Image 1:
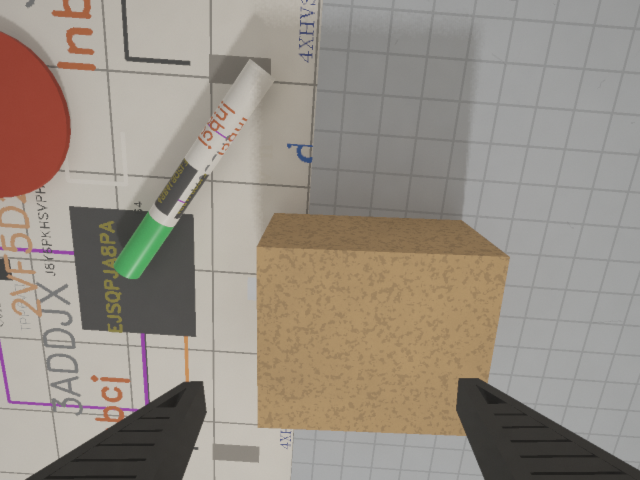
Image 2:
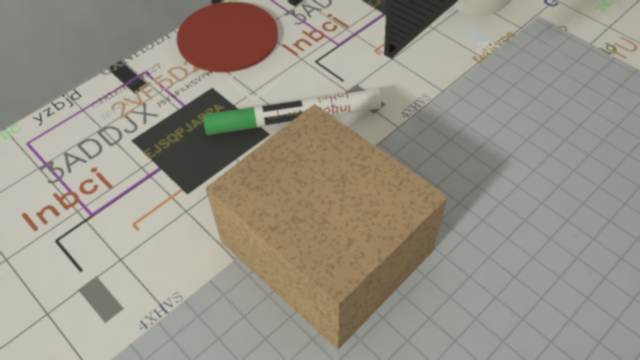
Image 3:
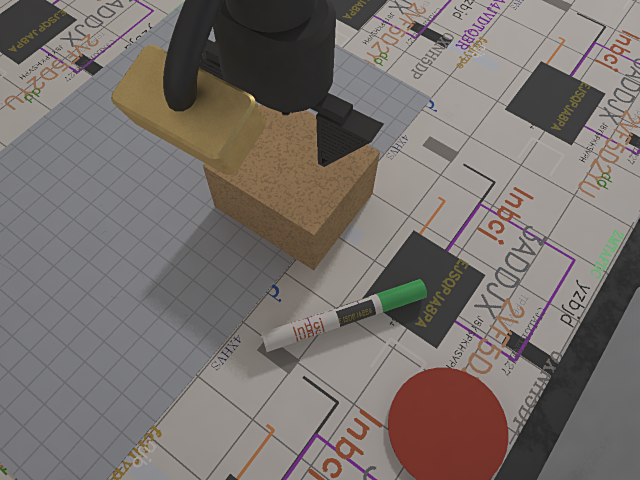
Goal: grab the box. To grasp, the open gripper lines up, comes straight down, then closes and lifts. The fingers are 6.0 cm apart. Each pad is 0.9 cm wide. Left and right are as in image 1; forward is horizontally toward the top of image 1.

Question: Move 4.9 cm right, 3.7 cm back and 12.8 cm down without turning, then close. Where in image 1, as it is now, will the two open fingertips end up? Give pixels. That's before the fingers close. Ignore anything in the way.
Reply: (360, 305) and (468, 304)

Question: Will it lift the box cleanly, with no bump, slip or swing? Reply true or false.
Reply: false

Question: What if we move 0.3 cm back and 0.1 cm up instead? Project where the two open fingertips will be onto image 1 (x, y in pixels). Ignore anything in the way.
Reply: (204, 409) and (457, 406)

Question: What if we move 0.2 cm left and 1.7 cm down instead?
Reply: (215, 356) and (431, 354)

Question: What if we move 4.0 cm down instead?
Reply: (238, 318) and (419, 315)

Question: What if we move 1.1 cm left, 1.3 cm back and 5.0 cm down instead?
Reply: (215, 337) and (381, 335)

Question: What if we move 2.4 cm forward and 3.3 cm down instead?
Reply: (229, 257) and (431, 254)
